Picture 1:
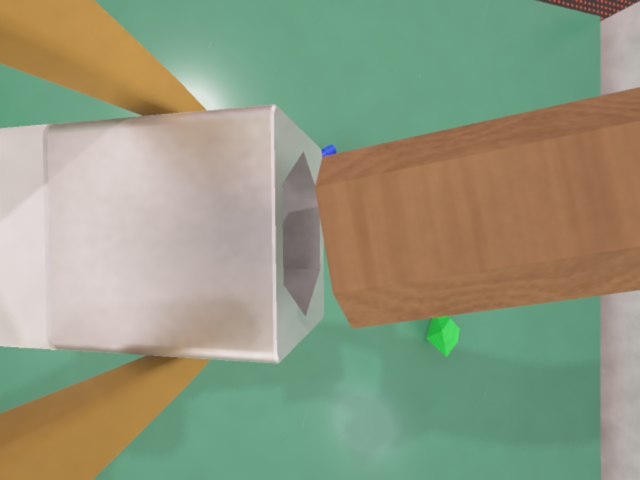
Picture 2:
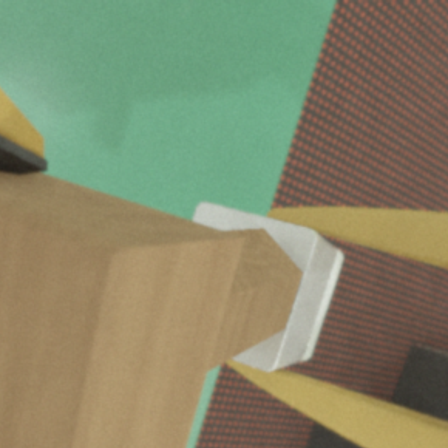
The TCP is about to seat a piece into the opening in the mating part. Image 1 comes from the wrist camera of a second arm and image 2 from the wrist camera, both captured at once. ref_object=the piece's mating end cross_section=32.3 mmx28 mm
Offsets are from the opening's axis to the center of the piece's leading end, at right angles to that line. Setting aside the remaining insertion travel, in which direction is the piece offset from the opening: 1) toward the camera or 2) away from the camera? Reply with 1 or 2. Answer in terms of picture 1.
1

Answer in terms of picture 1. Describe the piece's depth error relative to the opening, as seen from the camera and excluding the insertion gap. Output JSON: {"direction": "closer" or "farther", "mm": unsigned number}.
{"direction": "closer", "mm": 6}

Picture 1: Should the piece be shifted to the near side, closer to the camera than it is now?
No

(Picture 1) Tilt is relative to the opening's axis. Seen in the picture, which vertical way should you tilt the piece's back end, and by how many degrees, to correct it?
Down, 9°

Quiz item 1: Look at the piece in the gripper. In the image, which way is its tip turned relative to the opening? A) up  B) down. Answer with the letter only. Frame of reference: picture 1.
B

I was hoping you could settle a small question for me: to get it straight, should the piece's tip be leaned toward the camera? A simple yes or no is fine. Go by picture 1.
No

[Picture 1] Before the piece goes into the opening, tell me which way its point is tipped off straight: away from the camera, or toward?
Toward

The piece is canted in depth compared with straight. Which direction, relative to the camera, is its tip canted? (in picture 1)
Toward the camera

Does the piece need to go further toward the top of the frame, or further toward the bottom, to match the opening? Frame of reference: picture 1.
Further toward the top
